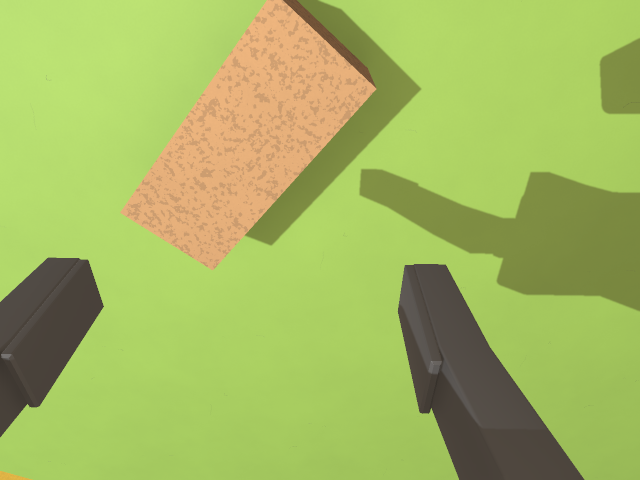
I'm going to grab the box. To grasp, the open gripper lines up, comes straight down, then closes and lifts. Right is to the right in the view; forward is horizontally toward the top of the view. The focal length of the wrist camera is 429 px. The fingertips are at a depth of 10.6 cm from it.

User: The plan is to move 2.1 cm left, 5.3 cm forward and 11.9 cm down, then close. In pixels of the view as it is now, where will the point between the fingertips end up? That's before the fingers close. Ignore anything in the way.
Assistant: (229, 4)

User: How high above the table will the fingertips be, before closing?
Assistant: 1.6 cm

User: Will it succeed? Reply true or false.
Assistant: false

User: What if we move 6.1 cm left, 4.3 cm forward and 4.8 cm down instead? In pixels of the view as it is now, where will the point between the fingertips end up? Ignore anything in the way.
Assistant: (48, 63)

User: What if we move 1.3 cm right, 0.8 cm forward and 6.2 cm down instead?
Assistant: (307, 159)
